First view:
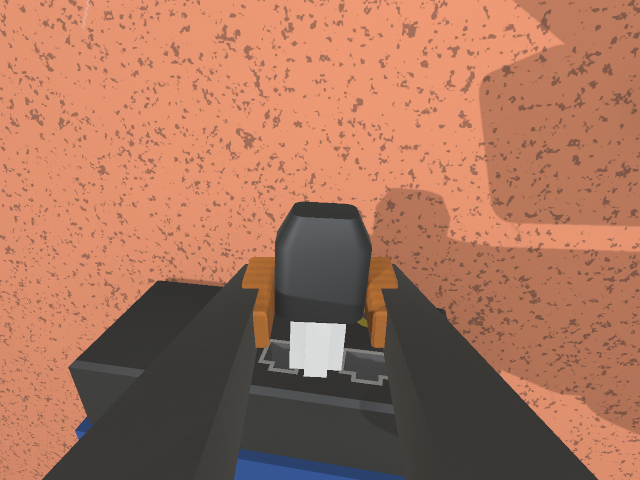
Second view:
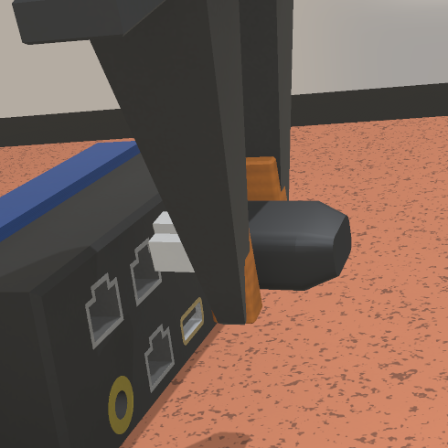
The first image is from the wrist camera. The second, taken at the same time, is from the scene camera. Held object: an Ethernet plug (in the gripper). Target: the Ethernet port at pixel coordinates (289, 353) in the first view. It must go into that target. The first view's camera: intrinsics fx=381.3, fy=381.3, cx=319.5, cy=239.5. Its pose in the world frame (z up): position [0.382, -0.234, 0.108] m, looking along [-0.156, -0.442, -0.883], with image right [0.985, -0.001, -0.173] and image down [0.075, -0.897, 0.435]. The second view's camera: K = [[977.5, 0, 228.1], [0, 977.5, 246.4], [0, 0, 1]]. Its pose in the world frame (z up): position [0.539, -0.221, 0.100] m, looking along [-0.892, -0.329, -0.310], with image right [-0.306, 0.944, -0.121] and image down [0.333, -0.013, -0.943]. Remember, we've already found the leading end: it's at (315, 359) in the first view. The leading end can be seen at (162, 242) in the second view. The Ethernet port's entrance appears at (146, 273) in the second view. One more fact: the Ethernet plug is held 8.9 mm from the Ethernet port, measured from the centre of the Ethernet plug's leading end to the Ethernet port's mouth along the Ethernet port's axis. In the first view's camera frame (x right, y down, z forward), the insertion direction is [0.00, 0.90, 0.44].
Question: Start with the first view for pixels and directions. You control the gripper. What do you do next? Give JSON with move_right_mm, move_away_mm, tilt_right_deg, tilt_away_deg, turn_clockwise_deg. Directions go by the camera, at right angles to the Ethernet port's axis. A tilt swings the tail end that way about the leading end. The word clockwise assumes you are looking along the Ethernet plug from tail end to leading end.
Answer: {"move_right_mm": -6.5, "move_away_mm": 12.1, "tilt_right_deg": -3, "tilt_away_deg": 0, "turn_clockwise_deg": 10}
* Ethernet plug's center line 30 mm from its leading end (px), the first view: (323, 243)
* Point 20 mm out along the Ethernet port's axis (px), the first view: (286, 291)
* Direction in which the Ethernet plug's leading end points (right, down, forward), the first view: [-0.06, 0.90, 0.44]
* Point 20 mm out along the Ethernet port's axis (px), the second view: (234, 273)
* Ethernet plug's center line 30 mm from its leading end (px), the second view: (305, 244)
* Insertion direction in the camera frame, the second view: [-0.94, 0.01, 0.33]
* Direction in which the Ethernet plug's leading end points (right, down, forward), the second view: [-0.93, -0.02, 0.38]
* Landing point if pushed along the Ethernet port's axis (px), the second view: (121, 242)
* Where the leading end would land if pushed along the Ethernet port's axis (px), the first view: (315, 387)

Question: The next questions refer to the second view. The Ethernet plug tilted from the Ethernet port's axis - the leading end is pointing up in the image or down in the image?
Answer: Up

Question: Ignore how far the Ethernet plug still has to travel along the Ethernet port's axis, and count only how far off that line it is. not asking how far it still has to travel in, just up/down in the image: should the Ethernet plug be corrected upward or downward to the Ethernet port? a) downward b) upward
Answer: a

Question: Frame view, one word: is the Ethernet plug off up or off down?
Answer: up
